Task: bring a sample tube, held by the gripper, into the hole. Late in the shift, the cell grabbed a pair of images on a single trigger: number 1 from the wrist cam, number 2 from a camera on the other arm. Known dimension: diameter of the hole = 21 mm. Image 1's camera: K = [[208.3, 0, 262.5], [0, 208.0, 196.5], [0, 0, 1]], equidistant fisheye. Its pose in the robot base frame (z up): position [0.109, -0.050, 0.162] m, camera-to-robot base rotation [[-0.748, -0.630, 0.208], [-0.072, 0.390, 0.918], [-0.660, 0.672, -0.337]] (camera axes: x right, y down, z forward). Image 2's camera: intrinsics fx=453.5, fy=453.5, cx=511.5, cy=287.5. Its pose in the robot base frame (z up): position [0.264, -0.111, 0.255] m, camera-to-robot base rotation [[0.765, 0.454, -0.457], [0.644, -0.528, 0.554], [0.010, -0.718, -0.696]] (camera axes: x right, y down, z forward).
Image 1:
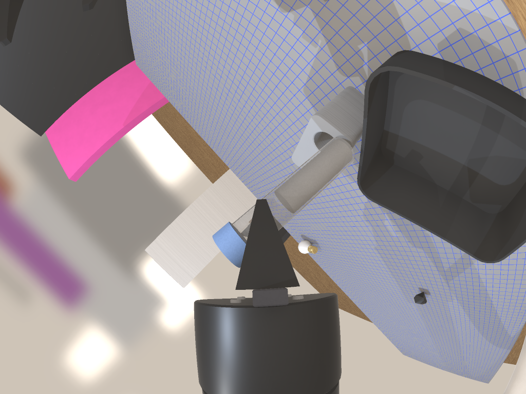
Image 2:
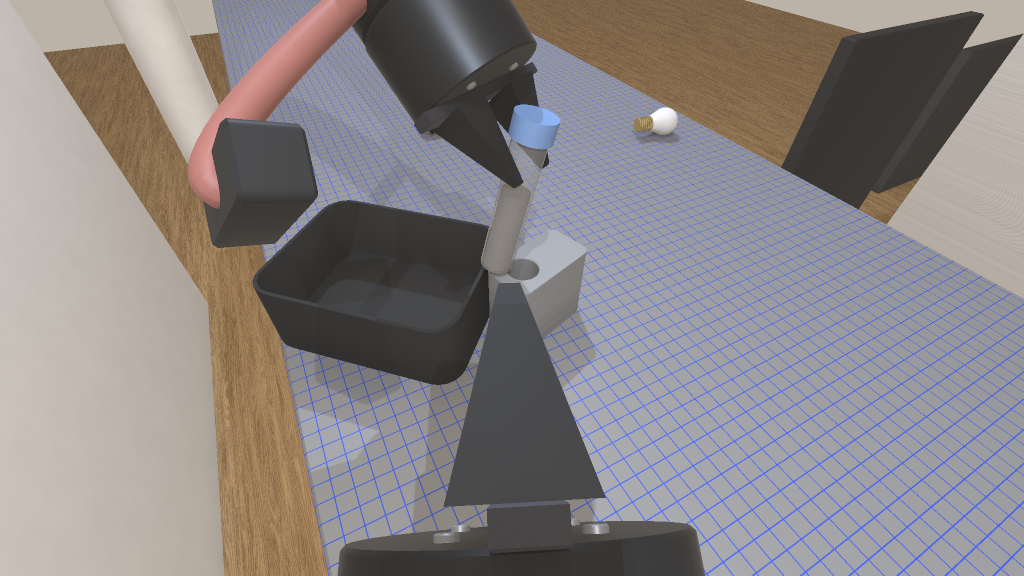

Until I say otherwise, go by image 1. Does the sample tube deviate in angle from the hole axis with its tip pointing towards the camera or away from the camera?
Towards
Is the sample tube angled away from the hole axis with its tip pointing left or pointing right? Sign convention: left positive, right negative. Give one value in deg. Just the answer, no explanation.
-6
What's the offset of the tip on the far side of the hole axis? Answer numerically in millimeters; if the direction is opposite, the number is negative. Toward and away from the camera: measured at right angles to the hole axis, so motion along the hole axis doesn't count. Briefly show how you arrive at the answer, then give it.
Image 1: tip at (343, 149), hole at (325, 144)
Image 2: tip at (496, 264), hole at (522, 268)
Let g be the gap along the axis, d the offset away from image 1's camera, and s the offset to the right in image 1
s ≈ 11.7 mm
In image 1 it looks -6.5 mm out along the axis: 0.74 g + 0.67 d - 0.03 s = -6.5
In image 2 it looks -17.4 mm across the axis (right is positive): 0.7 d - 0.71 s = -17.4
Solving: g = 3.5 mm, d = -13.0 mm
Answer: -13.0
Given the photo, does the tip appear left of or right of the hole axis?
Right
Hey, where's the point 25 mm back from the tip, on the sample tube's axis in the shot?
(319, 171)
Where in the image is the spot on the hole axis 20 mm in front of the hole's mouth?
(310, 160)
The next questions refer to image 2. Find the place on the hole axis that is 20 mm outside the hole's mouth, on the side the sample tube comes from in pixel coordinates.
(523, 244)
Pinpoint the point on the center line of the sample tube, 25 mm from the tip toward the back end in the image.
(504, 233)
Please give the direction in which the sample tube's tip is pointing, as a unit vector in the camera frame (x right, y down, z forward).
[-0.23, 0.74, 0.64]
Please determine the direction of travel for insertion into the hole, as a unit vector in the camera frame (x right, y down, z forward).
[-0.01, 0.72, 0.70]
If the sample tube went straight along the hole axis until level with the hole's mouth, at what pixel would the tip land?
(496, 268)
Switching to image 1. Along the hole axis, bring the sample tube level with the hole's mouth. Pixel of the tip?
(346, 146)
